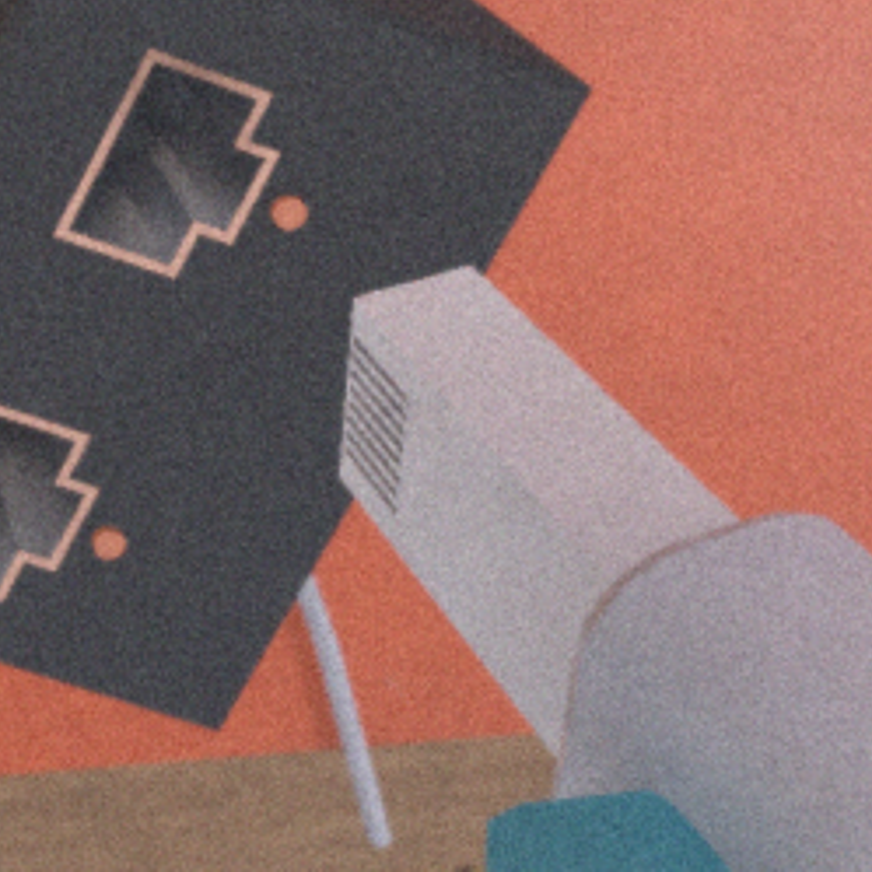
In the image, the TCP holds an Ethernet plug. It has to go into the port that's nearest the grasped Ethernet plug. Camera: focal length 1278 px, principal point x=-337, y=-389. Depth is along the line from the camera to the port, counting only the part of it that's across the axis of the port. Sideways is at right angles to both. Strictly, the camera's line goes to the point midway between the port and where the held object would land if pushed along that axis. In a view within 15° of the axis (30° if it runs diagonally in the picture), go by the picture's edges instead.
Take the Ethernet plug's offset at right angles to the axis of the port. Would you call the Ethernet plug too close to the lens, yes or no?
No
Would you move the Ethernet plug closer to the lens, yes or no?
Yes
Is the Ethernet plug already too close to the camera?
No
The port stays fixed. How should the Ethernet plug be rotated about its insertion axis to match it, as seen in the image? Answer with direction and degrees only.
clockwise 28 degrees
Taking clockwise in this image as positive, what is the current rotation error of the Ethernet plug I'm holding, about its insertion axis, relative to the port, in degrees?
-28°
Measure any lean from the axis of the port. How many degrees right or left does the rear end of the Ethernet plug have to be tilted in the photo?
5° left.
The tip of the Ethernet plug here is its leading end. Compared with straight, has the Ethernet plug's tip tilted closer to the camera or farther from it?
Closer to the camera.
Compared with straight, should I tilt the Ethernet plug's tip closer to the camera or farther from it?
Farther from the camera.
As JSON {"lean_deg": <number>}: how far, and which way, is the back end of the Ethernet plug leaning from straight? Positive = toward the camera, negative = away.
{"lean_deg": -10}
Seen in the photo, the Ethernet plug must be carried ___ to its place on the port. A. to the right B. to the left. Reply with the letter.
B
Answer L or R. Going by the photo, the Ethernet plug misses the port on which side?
R
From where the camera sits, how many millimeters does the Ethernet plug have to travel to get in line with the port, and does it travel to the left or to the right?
4.1 mm, to the left
